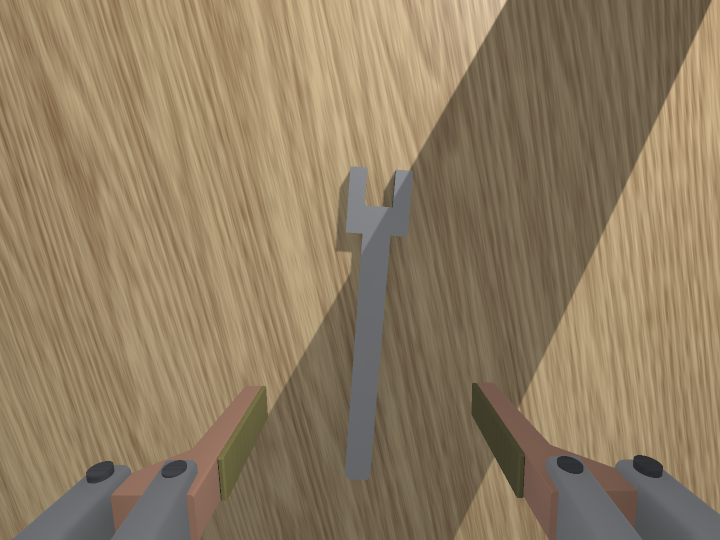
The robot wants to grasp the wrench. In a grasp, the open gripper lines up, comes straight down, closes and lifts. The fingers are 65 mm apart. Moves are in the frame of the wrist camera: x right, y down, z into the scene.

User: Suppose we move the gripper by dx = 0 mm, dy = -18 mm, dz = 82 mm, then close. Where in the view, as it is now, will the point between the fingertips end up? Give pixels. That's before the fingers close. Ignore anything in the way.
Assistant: (365, 311)

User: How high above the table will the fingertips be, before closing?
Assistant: 13 mm

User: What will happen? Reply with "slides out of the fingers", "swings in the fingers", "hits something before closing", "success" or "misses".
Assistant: misses

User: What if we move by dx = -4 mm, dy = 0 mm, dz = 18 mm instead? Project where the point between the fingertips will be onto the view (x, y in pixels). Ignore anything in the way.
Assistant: (357, 381)

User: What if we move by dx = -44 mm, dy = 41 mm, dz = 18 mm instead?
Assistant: (248, 492)

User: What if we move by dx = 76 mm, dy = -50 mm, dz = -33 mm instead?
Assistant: (713, 230)

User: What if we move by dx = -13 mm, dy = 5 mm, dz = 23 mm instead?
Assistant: (332, 390)
